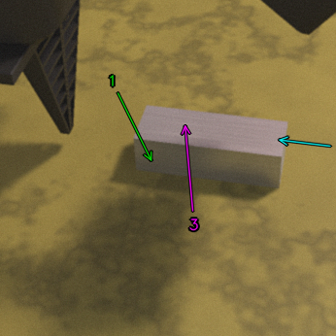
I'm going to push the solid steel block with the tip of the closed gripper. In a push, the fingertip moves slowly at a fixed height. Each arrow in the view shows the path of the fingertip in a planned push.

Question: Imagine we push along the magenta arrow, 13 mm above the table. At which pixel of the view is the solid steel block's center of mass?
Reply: [211, 145]

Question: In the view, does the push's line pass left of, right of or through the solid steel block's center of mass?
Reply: Left of it

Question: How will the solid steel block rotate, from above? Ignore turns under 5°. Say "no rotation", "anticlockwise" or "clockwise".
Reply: clockwise
